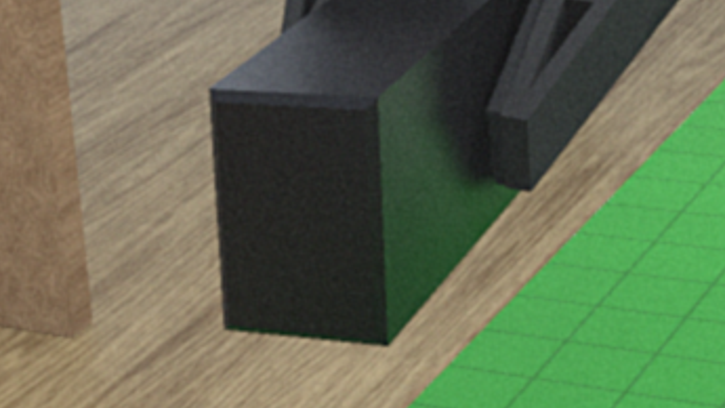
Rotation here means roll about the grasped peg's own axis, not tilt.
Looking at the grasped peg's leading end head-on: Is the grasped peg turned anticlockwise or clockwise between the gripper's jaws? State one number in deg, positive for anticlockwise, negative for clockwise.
+8.2
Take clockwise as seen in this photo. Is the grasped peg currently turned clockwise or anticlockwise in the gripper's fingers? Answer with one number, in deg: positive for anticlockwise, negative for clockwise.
+8.2
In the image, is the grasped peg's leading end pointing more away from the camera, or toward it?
toward
